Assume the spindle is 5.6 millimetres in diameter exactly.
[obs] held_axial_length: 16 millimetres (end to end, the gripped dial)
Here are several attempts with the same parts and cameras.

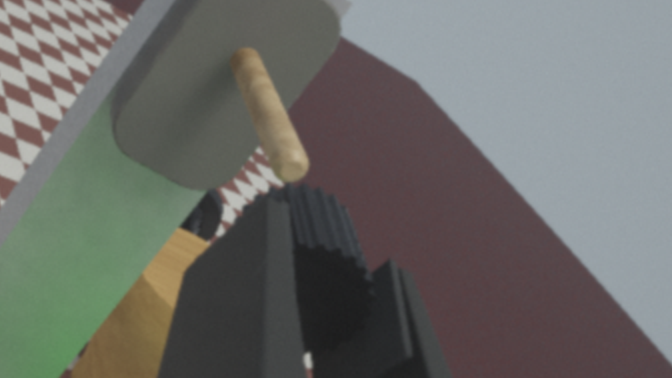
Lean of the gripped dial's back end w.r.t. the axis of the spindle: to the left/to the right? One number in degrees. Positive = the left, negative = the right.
4
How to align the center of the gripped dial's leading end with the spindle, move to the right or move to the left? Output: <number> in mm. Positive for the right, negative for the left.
4
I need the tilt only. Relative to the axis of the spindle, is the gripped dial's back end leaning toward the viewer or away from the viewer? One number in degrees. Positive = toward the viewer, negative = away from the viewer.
7
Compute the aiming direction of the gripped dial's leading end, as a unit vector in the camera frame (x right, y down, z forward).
[-0.07, -0.33, 0.94]
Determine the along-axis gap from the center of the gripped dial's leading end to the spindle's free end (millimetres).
13 mm

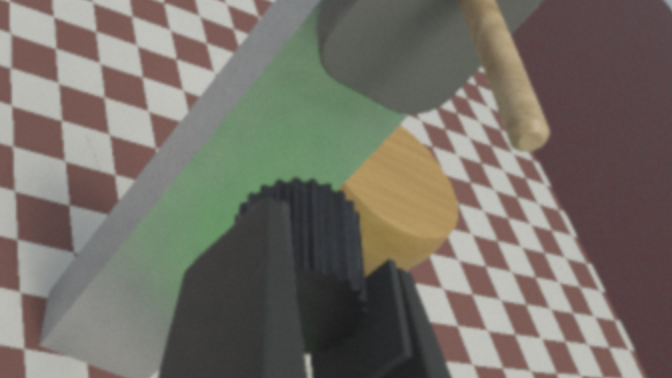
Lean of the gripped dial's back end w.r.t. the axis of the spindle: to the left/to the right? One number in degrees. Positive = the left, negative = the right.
2
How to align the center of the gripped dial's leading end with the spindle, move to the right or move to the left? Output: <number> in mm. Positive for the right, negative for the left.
33
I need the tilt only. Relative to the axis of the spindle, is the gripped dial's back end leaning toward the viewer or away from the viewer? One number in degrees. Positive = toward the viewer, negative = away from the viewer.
2
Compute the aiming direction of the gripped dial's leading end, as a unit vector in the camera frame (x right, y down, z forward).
[0.03, -0.56, 0.83]
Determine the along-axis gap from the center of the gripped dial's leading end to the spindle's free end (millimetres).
1 mm

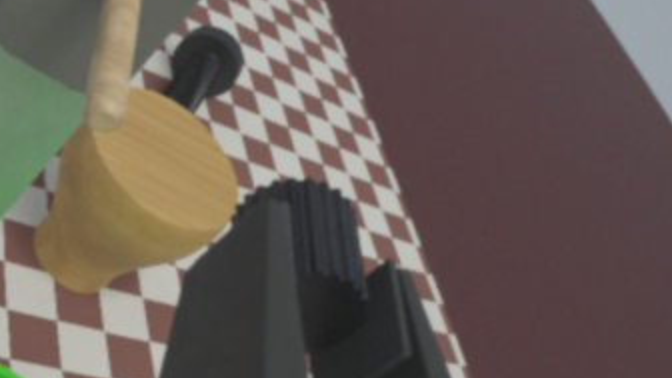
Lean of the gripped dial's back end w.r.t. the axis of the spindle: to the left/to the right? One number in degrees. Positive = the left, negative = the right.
0
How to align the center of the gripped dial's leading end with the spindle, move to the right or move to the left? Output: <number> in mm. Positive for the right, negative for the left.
-26
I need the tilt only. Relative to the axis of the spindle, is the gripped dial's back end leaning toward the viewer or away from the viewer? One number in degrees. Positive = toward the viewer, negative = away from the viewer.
0
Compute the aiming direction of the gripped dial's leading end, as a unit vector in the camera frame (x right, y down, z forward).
[-0.02, -0.59, 0.81]
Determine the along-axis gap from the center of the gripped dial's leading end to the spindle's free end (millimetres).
3 mm

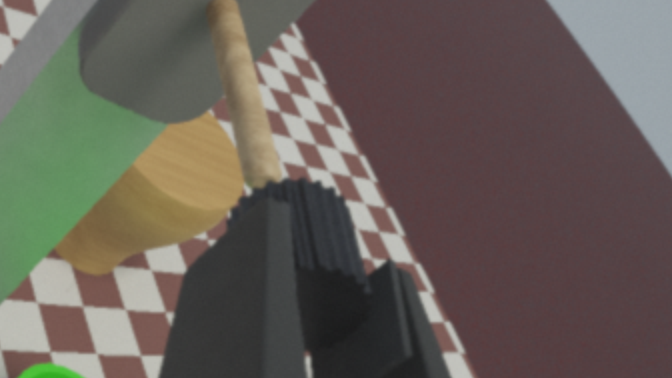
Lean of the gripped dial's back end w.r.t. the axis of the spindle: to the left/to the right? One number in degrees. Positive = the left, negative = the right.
3
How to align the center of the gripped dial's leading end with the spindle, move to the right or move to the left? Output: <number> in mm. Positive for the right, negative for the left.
-2
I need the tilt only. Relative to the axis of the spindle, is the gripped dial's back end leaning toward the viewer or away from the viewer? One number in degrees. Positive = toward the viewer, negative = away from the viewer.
9
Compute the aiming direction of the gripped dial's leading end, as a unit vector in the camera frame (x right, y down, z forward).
[-0.09, -0.55, 0.83]
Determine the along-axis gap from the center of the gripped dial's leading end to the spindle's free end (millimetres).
7 mm

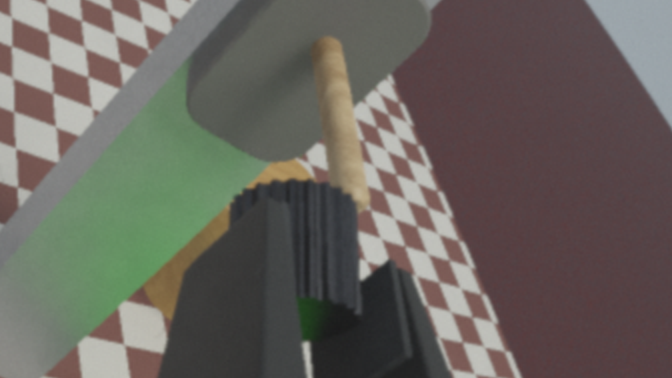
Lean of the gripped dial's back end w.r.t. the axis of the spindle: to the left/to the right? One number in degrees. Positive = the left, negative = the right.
5
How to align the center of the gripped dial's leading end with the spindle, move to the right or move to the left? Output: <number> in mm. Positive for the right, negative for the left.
8
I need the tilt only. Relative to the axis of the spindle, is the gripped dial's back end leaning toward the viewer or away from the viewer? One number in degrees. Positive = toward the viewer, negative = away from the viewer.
-17
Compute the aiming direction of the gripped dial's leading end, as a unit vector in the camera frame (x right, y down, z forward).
[0.02, -0.80, 0.60]
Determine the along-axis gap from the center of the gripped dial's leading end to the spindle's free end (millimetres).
7 mm

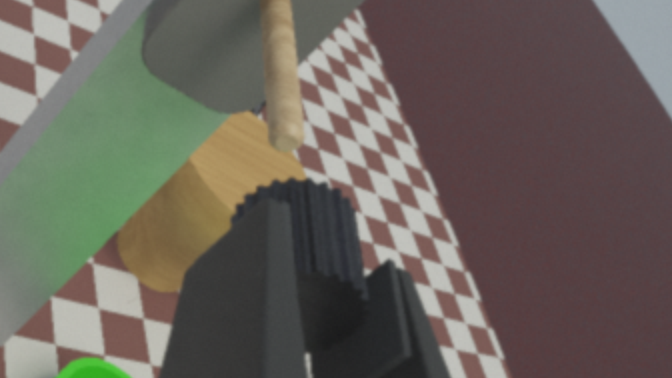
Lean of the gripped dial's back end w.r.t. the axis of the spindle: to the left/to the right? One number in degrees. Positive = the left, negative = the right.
0
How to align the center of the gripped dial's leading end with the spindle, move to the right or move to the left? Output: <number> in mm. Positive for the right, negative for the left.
0
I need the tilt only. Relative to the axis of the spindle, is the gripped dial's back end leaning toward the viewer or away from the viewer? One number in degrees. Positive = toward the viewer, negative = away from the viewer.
0
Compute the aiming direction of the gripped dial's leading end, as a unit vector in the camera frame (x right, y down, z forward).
[-0.02, -0.59, 0.81]
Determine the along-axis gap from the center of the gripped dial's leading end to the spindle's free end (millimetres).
17 mm
